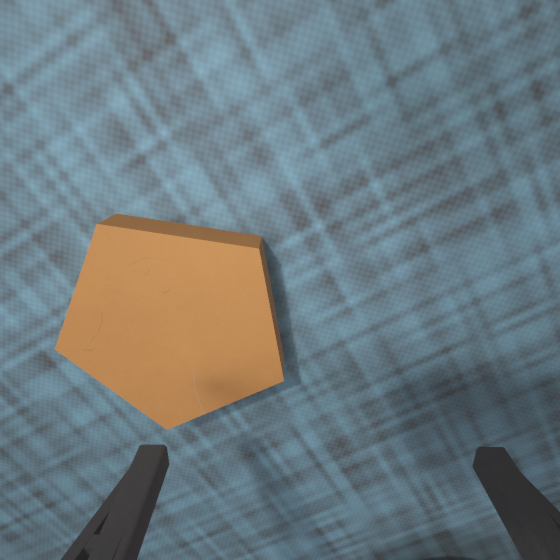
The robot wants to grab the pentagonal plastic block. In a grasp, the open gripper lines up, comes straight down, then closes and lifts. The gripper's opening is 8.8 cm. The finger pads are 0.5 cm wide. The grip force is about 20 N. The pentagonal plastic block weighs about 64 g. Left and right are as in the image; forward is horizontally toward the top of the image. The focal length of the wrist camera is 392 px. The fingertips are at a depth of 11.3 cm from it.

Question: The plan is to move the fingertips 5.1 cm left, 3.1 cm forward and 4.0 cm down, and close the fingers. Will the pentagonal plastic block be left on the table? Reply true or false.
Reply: false
